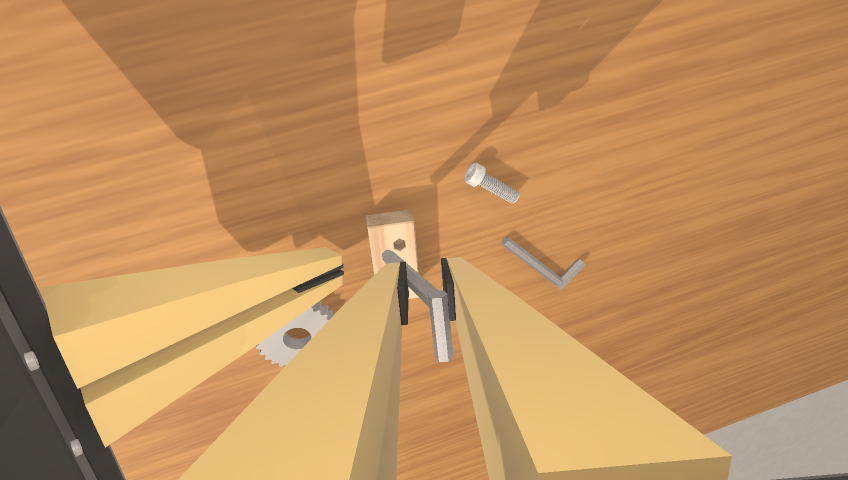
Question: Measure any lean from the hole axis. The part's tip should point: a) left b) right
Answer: b
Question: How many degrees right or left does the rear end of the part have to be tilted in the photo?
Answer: 13° left.
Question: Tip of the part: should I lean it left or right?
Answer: Right.
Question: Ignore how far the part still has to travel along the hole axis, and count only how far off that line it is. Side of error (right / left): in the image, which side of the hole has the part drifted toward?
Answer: Left
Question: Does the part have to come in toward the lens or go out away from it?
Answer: out
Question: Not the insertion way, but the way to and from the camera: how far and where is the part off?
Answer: 4.0 mm too close to the camera
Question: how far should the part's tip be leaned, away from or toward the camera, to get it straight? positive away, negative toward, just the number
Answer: -8°
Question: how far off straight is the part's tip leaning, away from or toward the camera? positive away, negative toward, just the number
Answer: +8°
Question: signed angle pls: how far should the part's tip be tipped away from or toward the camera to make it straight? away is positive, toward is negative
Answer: -8°
